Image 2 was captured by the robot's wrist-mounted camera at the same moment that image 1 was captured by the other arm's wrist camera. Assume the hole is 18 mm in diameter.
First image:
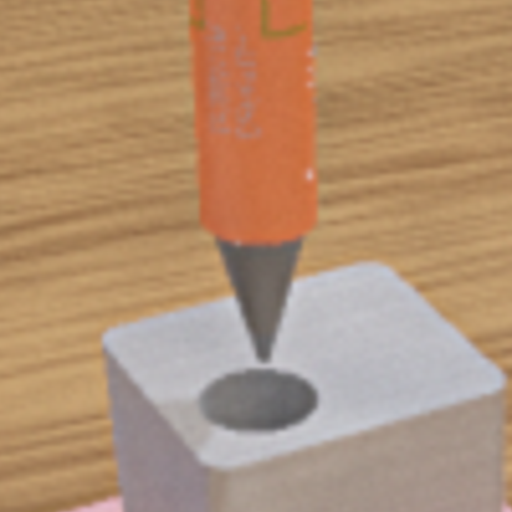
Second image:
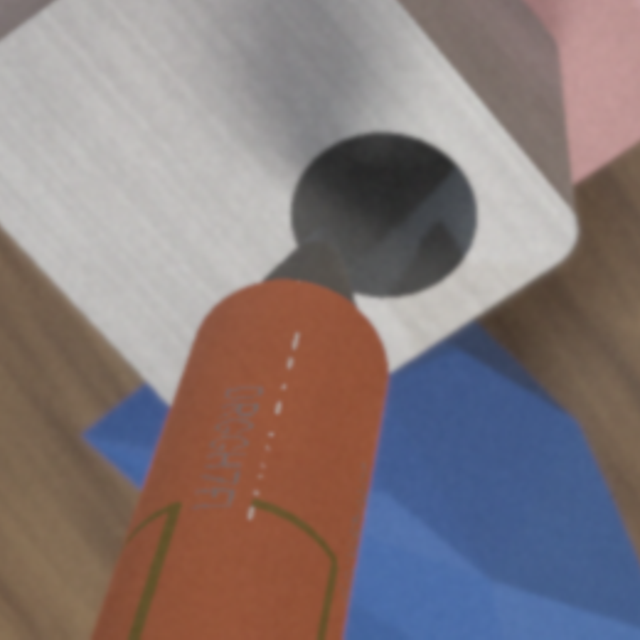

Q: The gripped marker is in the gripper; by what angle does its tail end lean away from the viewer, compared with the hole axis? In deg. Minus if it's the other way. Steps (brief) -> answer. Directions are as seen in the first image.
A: Leading end at (264, 361)
50 mm back along its center line: (252, 35)
If it were straight, that would be at (243, 44)
The difference has a component of 8.9 px away from the viewer
At about 3.04 px/mm, that's 8.9 / 3.04 = 2.9 mm
Its tail end leans asin(2.9 / 50) = 3° that way, so its leading end points toward the viewer
Answer: 3

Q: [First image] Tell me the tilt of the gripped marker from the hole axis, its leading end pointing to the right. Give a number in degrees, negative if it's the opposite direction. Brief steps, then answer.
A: Leading end at (264, 361)
50 mm back along its center line: (252, 35)
If it were straight, that would be at (243, 44)
The difference has a component of 9.4 px to the right
At about 7.37 px/mm, that's 9.4 / 7.37 = 1.3 mm
Its tail end leans asin(1.3 / 50) = 1° that way, so its leading end points to the left
Answer: -1

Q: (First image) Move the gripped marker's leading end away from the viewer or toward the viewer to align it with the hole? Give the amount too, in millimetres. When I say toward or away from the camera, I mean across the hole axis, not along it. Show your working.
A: The first image: leading end at (264, 361), hole at (258, 400)
The second image: leading end at (324, 234), hole at (384, 216)
Let g be the gap along the axis, d the offset away from the first image's camera, and s the offset to the right in the first image
s ≈ 1.2 mm
In the first image it looks 5.7 mm out along the axis: 0.85 g + 0.53 d = 5.7
In the second image it looks -5.5 mm across the axis (right is positive): -0.95 d - 0.32 s = -5.5
Solving: g = 3.3 mm, d = 5.4 mm
Answer: 5.4 mm toward
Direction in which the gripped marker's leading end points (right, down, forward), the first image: [-0.04, 0.80, 0.59]
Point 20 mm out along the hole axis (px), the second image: (375, 329)
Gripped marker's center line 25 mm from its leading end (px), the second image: (286, 381)
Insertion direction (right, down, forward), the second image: [0.01, -0.34, 0.94]
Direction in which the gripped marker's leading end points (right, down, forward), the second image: [0.07, -0.33, 0.94]
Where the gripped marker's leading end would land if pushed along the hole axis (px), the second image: (326, 217)
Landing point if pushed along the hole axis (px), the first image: (265, 380)
